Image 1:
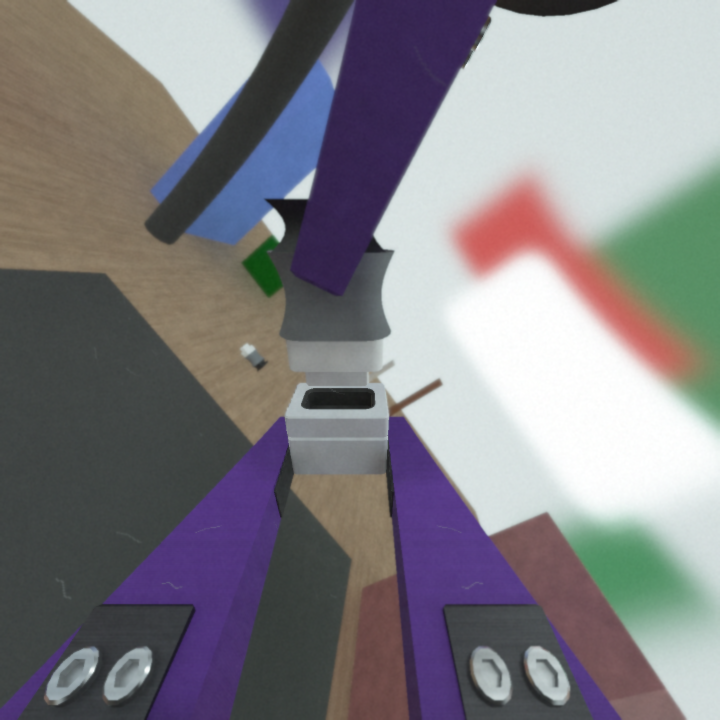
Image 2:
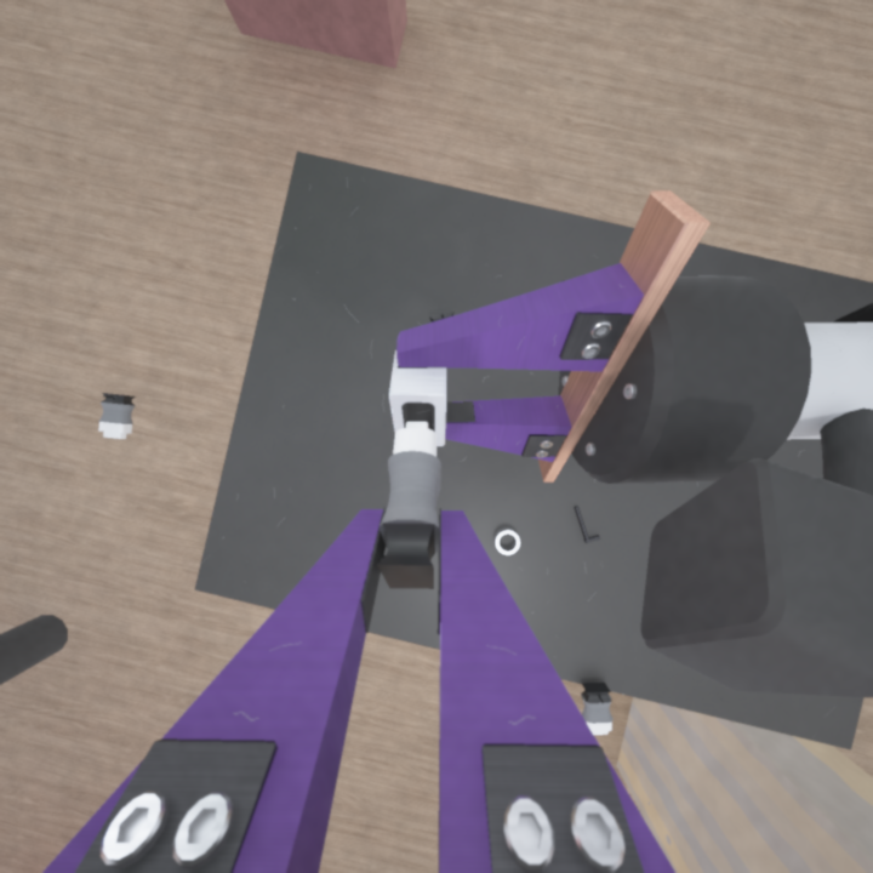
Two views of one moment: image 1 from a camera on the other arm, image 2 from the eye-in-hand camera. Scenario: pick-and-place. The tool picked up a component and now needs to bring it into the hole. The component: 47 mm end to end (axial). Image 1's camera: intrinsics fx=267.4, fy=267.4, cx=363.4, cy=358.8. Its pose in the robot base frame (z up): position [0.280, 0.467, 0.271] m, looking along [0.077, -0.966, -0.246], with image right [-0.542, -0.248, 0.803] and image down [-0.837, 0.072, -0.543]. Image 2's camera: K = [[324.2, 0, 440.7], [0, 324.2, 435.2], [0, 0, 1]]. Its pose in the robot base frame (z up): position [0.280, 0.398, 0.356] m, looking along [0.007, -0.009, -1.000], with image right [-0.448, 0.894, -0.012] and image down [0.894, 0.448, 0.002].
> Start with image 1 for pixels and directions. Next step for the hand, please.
It's lined up and straight, so push it straight in.
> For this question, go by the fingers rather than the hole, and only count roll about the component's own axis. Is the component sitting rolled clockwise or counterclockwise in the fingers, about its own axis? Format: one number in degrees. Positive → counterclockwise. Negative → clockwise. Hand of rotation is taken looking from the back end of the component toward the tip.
0
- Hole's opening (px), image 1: [339, 397]
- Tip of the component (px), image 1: [338, 380]
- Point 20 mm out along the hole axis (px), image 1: [336, 339]
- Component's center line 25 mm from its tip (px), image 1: [334, 298]
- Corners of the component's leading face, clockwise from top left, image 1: [311, 374], [366, 374], [366, 386], [307, 386]
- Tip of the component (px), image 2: [418, 437]
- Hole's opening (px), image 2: [419, 423]
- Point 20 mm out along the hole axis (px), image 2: [416, 470]
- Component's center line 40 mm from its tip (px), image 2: [410, 551]
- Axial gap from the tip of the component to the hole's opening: 7 mm
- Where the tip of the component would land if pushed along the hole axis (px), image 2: [419, 423]
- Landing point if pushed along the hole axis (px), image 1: [339, 397]
